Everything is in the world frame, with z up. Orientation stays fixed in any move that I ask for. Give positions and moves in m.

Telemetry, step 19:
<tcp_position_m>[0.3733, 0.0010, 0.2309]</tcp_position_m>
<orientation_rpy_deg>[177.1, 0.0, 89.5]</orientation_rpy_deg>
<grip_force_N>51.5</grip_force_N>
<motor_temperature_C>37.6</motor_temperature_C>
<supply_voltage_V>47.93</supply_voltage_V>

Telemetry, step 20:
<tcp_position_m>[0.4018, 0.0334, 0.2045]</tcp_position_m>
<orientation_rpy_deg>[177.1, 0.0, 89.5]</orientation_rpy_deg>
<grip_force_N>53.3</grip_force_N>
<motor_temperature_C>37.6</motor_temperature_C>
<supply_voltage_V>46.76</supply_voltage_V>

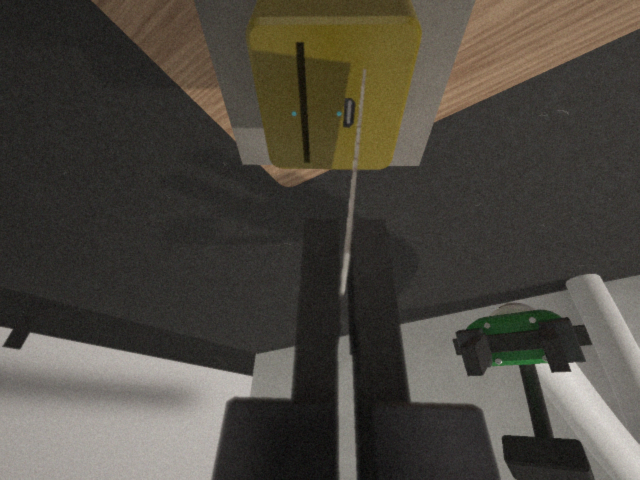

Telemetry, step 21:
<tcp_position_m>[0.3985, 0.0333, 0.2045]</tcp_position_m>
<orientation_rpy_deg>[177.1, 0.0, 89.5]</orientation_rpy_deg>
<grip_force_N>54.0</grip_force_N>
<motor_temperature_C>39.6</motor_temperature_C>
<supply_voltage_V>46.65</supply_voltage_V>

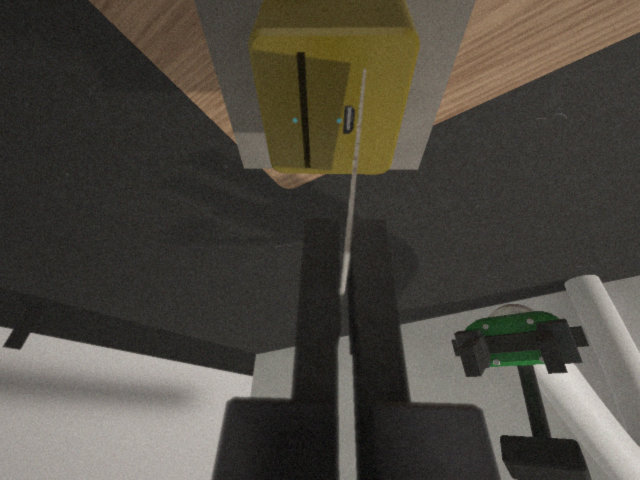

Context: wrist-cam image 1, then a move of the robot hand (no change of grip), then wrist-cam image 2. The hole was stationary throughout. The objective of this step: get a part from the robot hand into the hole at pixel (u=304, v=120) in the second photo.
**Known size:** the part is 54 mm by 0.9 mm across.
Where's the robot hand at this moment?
[0.3985, 0.0333, 0.2045]

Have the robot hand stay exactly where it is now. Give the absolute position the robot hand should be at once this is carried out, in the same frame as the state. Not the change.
[0.3985, 0.0333, 0.2045]

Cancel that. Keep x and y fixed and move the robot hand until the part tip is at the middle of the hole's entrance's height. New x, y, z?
[0.3985, 0.0333, 0.1987]

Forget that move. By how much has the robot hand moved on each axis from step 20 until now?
[-0.0033, -0.0001, 0.0000]
